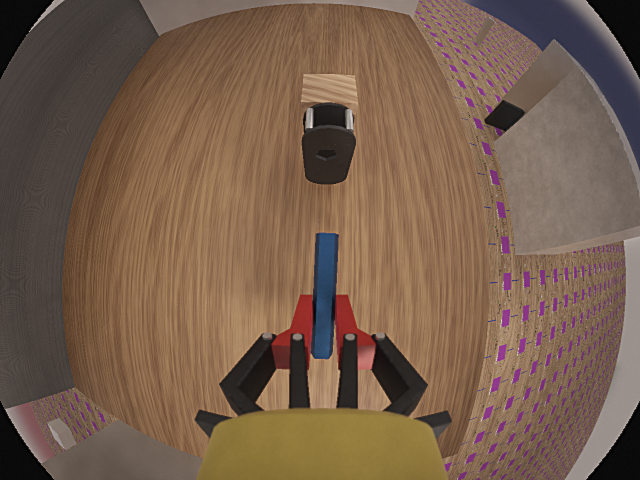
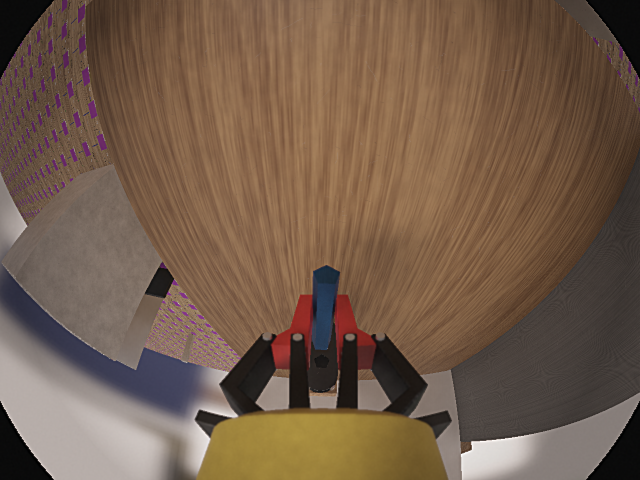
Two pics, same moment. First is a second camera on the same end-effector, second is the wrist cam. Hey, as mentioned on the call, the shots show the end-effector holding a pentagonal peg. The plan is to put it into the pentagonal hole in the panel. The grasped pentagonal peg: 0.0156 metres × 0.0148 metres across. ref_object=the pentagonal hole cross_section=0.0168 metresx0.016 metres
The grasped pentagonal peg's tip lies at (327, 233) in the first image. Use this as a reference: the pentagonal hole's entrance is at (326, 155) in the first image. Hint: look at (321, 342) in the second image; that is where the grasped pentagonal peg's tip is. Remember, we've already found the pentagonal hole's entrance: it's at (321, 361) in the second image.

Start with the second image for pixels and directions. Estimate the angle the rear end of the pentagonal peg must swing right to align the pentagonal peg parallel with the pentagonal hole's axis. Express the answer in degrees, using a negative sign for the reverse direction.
-2
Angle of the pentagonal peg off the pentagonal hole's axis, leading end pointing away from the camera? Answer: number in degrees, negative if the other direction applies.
-6
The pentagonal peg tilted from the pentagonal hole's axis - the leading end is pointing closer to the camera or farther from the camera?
Closer
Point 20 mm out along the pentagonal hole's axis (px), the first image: (326, 179)
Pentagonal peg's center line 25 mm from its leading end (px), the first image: (325, 271)
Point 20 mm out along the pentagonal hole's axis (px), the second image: (321, 356)
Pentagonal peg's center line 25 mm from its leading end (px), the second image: (322, 328)
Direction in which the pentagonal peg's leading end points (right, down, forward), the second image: [-0.03, 0.80, 0.61]
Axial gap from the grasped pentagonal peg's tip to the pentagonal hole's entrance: 59 mm
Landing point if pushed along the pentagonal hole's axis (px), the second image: (321, 360)
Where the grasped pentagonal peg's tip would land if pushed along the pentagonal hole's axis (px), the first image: (327, 155)
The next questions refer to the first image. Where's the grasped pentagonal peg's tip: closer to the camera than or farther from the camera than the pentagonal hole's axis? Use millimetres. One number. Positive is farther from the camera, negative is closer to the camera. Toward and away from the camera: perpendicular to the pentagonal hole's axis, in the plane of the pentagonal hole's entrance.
1
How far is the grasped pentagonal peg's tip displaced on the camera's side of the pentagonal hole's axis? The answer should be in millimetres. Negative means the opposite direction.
-1
